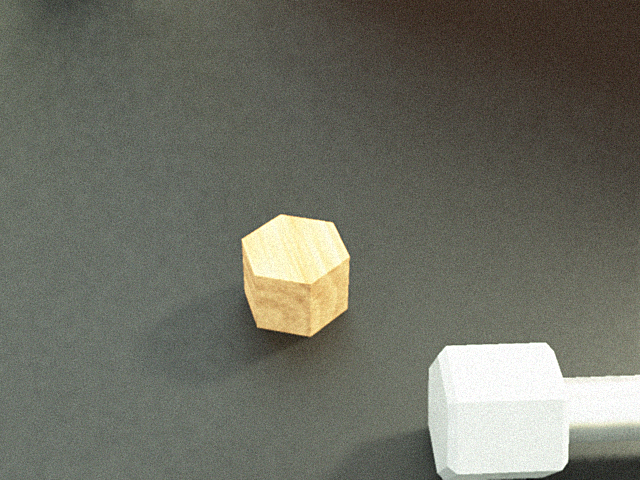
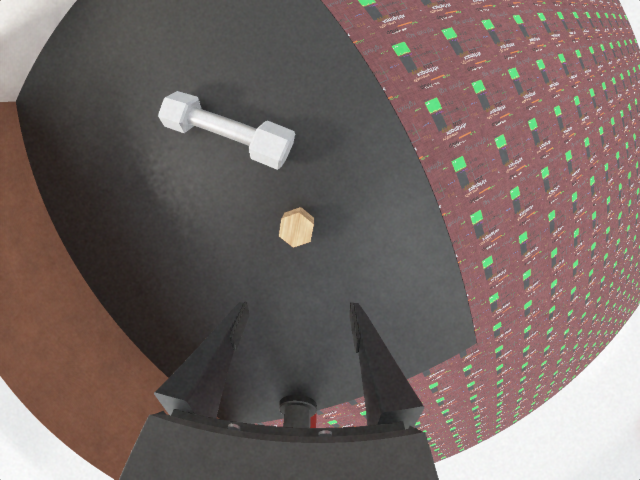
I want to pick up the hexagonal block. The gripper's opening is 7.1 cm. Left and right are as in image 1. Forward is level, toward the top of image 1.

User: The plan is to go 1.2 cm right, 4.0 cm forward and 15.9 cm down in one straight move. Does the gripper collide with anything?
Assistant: No.
